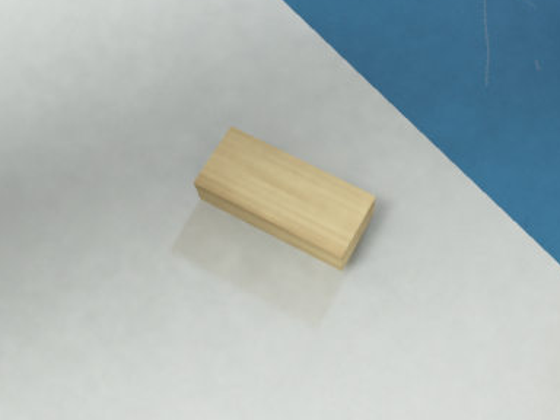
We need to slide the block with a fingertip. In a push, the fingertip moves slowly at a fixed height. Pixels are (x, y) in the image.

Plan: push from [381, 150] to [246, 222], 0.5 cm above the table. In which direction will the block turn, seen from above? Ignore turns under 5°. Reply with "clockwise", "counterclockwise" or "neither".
clockwise
